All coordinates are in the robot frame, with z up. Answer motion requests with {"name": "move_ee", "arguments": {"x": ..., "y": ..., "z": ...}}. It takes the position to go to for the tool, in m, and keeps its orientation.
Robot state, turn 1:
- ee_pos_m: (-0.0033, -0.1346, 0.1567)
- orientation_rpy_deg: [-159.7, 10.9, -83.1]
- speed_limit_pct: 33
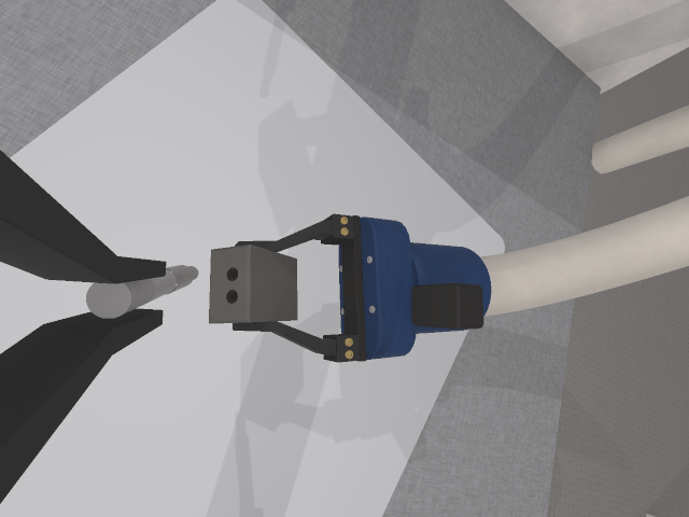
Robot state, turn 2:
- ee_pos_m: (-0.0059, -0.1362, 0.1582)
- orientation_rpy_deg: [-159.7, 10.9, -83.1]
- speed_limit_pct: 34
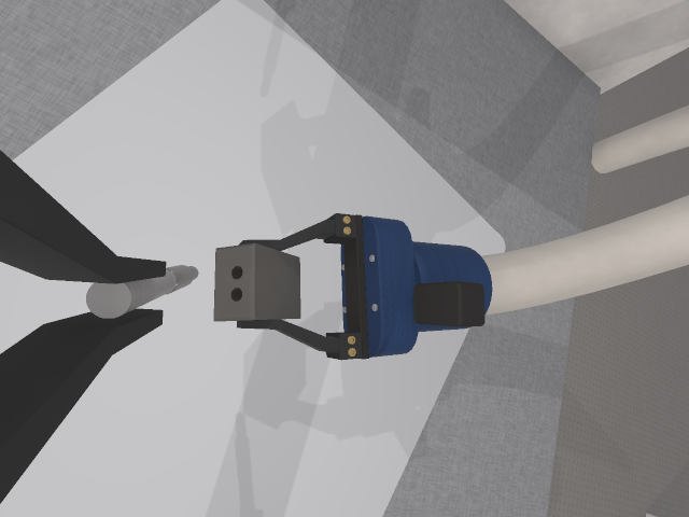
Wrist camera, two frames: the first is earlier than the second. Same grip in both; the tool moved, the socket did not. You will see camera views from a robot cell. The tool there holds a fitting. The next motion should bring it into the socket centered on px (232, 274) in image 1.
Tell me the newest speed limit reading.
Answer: 34%
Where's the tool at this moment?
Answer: (-0.0059, -0.1362, 0.1582)
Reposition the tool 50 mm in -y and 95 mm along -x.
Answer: {"name": "move_ee", "arguments": {"x": -0.1009, "y": -0.1862, "z": 0.1582}}
